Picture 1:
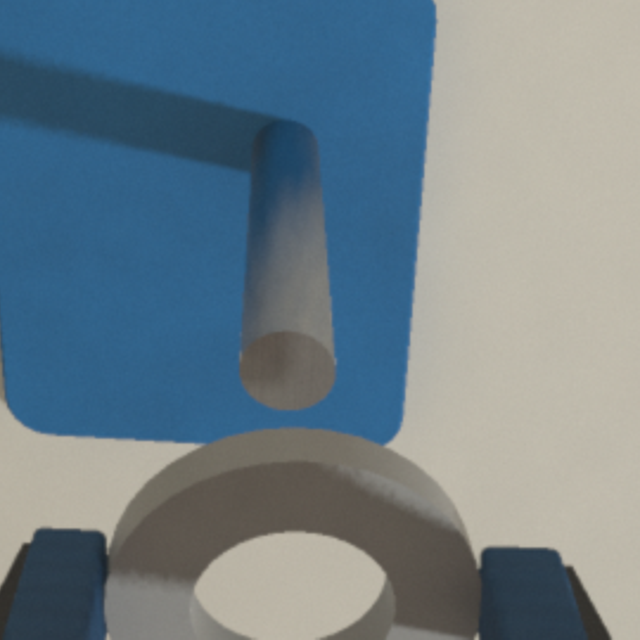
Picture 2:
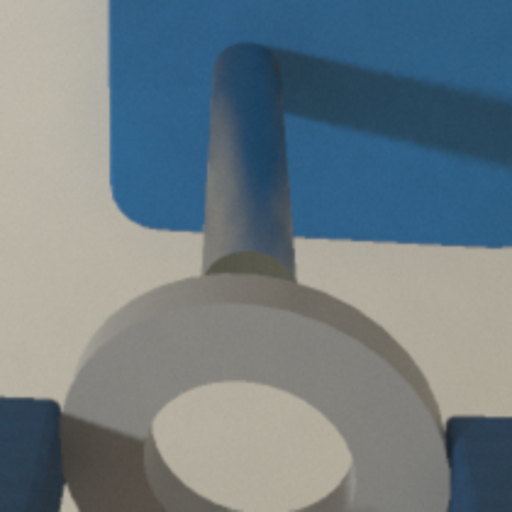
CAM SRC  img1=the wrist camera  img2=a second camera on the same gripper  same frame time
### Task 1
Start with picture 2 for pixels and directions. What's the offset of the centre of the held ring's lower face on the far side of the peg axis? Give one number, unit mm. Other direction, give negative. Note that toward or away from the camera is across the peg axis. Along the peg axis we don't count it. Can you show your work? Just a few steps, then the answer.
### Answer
Picture 2: leading end at [251, 432], peg at [248, 292]
Picture 1: leading end at [288, 571], peg at [287, 371]
Let g be the gap along the axis, d the offset away from picture 2's camera, and s the offset to the right in picture 2
s ≈ 0.1 mm
In picture 2 it looks 12.6 mm out along the axis: 0.59 g + 0.81 d = 12.6
In picture 1 it looks 18.8 mm out along the axis: 0.61 g - 0.8 d = 18.8
Solving: g = 26.2 mm, d = -3.5 mm
=> -3.5
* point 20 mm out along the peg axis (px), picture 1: [288, 494]
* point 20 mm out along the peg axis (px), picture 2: [250, 415]
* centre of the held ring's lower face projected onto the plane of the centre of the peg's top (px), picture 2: [249, 266]
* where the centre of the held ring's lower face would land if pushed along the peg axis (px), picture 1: [286, 396]
